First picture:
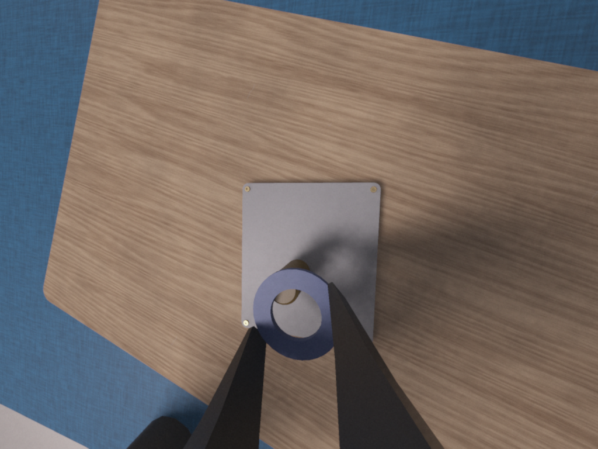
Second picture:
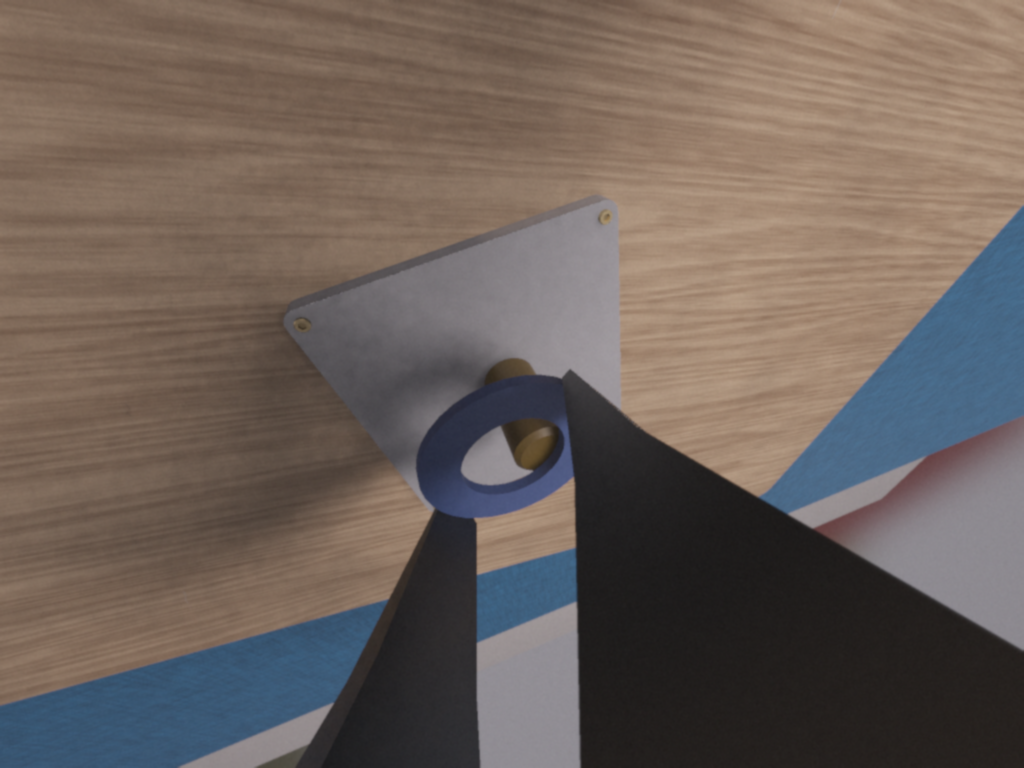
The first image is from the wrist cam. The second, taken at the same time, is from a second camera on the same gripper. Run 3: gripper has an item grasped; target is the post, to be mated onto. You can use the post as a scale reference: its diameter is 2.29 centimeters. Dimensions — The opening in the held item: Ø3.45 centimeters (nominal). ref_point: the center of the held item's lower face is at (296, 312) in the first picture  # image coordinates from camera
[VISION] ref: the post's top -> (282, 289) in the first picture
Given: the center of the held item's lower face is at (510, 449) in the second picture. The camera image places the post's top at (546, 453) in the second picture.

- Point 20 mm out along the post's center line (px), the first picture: (271, 301)
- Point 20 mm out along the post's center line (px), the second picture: (569, 501)
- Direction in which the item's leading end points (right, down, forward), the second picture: [-0.33, -0.60, 0.73]
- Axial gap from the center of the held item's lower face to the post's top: 2.5 mm
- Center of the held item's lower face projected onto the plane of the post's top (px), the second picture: (508, 443)
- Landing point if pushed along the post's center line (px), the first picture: (297, 310)

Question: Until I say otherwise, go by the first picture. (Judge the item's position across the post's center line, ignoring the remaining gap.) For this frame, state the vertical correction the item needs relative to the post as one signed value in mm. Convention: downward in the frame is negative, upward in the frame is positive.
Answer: +13.3 mm

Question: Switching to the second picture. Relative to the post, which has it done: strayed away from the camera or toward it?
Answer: toward

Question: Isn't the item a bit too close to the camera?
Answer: Yes
